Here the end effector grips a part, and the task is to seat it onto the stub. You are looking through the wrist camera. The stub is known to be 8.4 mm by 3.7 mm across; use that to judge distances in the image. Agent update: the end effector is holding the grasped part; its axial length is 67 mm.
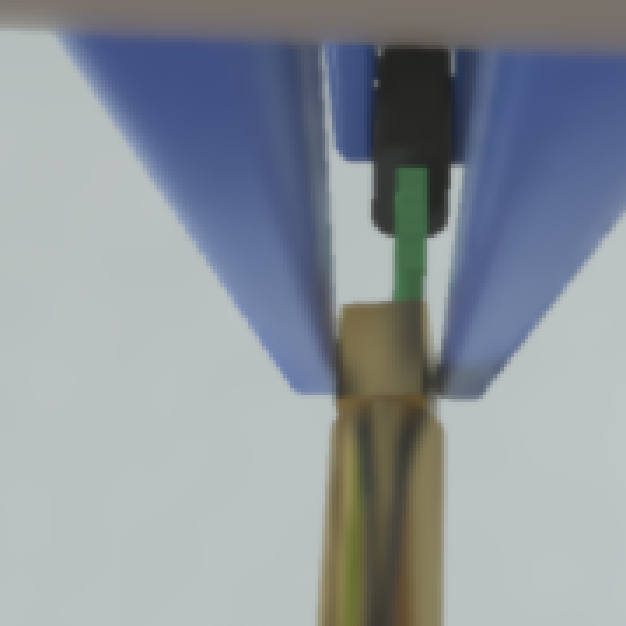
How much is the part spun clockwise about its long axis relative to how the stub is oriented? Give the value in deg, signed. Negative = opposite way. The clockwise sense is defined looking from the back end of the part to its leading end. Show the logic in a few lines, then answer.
Across its leading end, its midline runs from [349, 343] to [433, 338]
Matched to the stub, that would run from [348, 339] to [434, 342]
So it's rolled about 9° counterclockwise
Answer: -9

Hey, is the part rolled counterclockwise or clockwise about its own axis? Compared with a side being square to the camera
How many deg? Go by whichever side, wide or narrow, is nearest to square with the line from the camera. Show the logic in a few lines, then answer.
Across its leading end, its midline runs from [349, 343] to [433, 338]
Square to the camera, that would run from [348, 339] to [434, 342]
So it's rolled about 9° counterclockwise
Answer: Counterclockwise, 9°

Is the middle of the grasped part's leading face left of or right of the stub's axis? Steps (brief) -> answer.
Leading end at [391, 341], stub at [408, 297]
Gap along the axis ≈ 7.7 mm
Pushed straight on, it lands at [393, 297]
Its miss has a component of 15.4 px left
Scale that way ≈ 8.67 px/mm
Offset = 15.4 / 8.67 = 1.8 mm
Answer: Left

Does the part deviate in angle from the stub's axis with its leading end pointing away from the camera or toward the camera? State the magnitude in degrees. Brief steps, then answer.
If it were straight, the part would be seen about 41° from end-on
It's seen about 51° from end-on
Its back end leans 51 - 41 = 10° away from the camera, so its leading end points toward the camera
Answer: Toward, 10°

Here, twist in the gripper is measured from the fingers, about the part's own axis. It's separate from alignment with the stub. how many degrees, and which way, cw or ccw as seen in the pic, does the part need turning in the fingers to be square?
9° cw

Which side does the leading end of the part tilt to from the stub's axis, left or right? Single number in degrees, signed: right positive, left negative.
0

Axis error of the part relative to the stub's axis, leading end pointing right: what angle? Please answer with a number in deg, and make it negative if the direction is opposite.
0

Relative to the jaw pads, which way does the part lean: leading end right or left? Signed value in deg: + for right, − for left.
0

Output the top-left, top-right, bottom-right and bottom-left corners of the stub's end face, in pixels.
[393, 268], [426, 269], [423, 325], [391, 324]

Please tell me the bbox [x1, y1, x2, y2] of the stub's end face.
[391, 268, 426, 325]

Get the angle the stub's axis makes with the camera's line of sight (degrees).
40°

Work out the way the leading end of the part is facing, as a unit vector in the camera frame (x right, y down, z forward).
[0.01, -0.73, 0.68]

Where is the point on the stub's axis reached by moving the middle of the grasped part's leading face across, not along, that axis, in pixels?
[407, 341]
